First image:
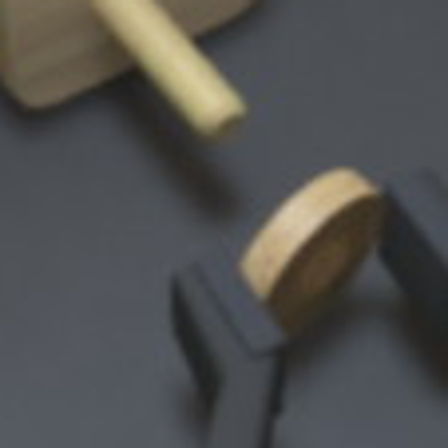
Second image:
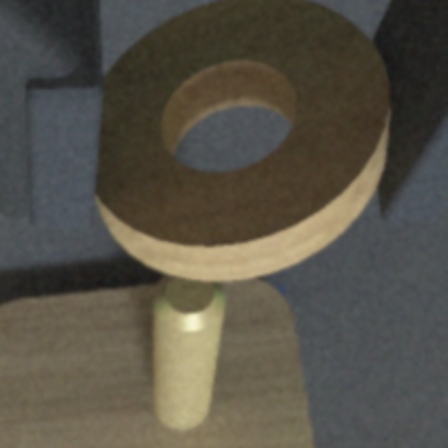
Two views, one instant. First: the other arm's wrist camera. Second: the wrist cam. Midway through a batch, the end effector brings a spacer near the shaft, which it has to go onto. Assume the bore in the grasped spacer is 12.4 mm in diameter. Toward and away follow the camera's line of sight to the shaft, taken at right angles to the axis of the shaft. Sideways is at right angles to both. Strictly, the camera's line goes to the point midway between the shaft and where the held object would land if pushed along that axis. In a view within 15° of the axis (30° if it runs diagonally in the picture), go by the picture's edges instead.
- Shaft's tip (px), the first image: (228, 127)
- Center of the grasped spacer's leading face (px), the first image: (295, 243)
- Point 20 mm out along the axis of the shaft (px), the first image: (300, 210)
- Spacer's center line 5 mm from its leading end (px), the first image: (318, 263)
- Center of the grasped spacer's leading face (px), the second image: (234, 157)
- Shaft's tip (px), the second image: (189, 292)
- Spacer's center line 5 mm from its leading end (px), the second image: (228, 122)
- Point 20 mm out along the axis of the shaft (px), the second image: (197, 196)
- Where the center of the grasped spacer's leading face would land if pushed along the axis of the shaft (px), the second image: (218, 279)
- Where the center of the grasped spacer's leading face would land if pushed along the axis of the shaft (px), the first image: (209, 142)
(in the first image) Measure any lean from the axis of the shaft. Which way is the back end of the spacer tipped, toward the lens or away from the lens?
Away from the lens
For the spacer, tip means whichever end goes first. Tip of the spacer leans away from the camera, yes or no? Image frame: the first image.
No
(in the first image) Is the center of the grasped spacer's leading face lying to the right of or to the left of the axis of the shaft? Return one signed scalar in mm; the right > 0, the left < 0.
-3.8
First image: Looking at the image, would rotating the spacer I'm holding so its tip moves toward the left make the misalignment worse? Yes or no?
Yes
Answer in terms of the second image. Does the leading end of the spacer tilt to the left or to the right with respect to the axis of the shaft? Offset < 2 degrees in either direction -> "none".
Right
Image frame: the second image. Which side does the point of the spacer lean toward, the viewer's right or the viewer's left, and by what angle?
The viewer's right, 11°
